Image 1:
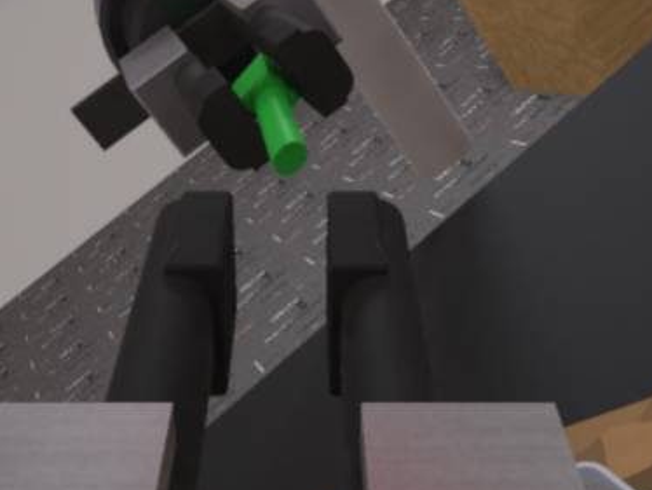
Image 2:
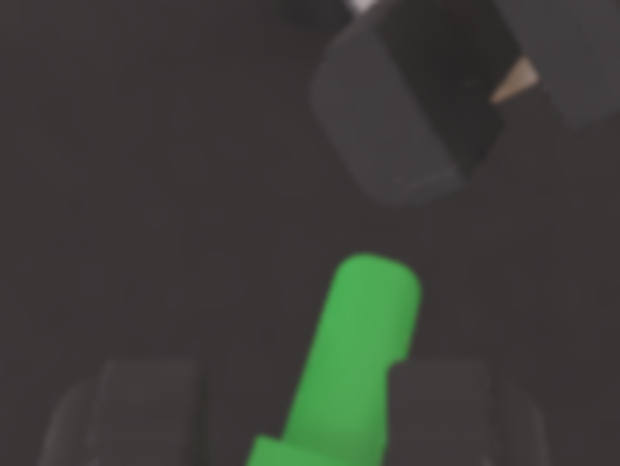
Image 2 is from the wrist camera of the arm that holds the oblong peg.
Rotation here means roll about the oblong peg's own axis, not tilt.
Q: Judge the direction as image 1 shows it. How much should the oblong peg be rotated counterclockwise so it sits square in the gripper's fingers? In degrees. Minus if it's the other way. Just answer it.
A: -15
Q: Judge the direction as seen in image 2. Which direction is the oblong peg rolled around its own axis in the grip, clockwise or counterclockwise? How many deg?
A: 15 degrees clockwise
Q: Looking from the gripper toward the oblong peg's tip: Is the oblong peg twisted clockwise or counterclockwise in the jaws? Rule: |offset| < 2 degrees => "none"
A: clockwise
